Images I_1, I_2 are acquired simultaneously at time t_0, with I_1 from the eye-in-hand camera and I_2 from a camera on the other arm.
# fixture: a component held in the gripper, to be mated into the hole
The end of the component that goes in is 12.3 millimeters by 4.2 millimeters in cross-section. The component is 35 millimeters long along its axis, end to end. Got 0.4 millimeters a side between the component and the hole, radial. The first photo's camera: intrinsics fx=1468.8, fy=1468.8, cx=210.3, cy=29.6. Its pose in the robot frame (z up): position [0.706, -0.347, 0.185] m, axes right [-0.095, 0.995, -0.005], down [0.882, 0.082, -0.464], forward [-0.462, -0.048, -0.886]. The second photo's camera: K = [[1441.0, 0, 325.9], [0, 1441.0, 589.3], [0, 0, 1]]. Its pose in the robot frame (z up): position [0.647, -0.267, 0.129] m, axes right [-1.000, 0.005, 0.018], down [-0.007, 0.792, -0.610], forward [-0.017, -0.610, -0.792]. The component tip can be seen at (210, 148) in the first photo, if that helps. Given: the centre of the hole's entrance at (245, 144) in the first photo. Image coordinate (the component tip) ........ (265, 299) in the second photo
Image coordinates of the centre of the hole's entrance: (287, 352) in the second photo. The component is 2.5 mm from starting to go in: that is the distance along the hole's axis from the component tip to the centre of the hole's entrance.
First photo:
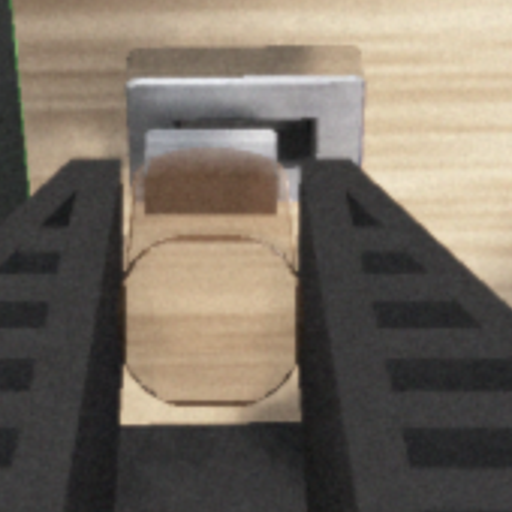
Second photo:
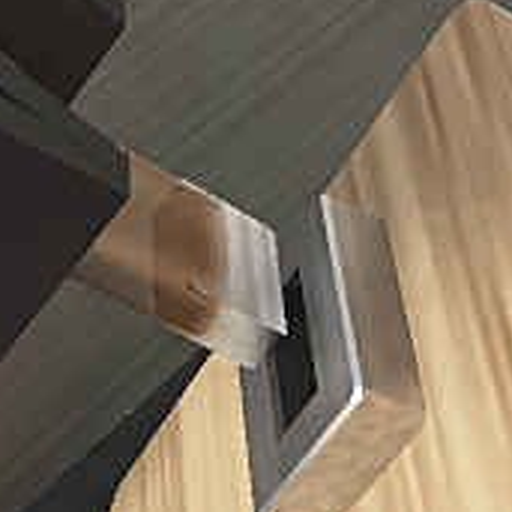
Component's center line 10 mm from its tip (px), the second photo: (157, 242)
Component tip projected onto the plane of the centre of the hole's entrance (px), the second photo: (292, 310)

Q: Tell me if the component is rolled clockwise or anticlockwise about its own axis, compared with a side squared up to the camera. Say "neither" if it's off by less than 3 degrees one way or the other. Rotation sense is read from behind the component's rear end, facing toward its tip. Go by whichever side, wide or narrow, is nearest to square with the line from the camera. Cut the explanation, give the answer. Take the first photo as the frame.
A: neither
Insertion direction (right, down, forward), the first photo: [-0.01, -0.53, 0.85]

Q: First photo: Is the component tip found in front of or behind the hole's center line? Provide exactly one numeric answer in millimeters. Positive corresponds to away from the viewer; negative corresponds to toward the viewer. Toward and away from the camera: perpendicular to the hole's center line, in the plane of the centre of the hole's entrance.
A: -1.5

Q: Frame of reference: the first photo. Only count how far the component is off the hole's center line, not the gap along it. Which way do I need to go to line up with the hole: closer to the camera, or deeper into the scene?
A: Deeper into the scene.

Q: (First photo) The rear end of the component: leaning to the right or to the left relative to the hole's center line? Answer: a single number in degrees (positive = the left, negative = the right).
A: 0

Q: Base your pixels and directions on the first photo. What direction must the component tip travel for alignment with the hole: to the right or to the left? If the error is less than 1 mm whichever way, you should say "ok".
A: Right

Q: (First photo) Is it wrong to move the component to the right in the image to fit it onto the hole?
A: No

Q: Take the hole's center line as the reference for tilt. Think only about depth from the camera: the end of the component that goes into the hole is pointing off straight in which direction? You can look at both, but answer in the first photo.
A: Away from the camera

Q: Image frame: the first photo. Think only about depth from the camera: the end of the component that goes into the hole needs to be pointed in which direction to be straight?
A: Toward the camera
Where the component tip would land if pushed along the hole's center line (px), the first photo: (210, 133)
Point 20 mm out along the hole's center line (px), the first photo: (252, 279)
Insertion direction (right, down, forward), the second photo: [0.85, 0.24, 0.48]
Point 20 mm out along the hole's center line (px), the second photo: (47, 262)
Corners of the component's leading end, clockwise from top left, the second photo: (274, 234), (287, 334), (255, 367), (245, 266)
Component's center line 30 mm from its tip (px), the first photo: (210, 336)

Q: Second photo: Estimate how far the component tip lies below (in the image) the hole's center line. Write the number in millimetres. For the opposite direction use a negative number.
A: -3.2

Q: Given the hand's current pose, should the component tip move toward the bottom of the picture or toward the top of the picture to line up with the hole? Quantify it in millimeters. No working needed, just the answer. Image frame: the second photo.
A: Down, 3.2 mm
